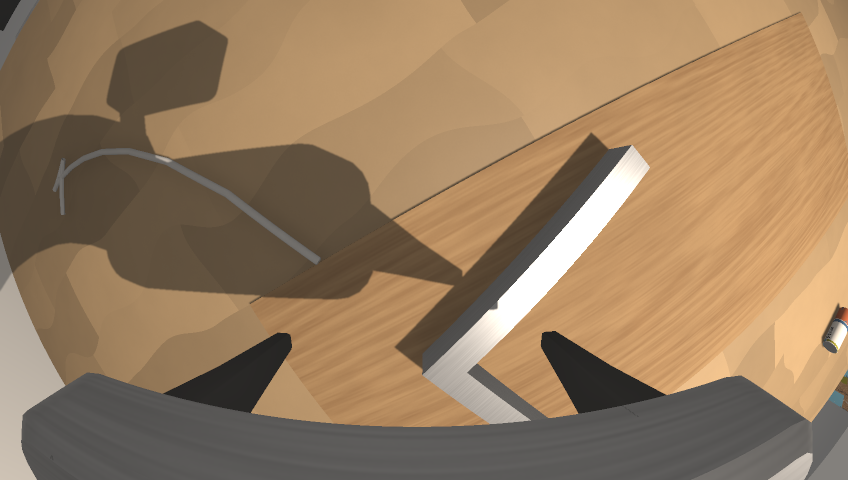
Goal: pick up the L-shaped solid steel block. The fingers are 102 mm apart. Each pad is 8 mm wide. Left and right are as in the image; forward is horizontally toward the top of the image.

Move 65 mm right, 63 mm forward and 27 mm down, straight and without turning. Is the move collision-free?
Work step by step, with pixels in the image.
Path of the gripper's tip: (414, 344) to (558, 184)
Height above the table: 54 mm to 27 mm
Nothing is in the way.
Answer: Yes

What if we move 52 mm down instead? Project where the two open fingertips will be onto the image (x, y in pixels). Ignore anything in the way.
(325, 301) and (511, 300)

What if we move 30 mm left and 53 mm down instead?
(275, 299) and (456, 301)

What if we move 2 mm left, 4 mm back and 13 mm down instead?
(298, 337) and (526, 336)
